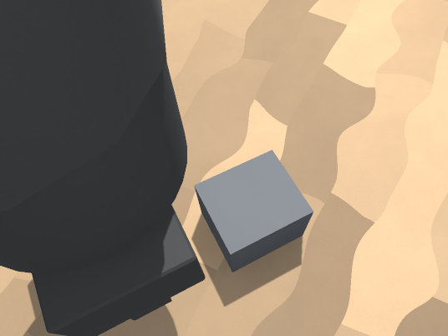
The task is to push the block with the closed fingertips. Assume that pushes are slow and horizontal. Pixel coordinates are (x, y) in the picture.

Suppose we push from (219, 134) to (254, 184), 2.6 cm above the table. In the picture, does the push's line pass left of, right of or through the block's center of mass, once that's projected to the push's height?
Right of it

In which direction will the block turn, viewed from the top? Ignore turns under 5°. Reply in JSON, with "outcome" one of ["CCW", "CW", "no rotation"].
{"outcome": "CW"}
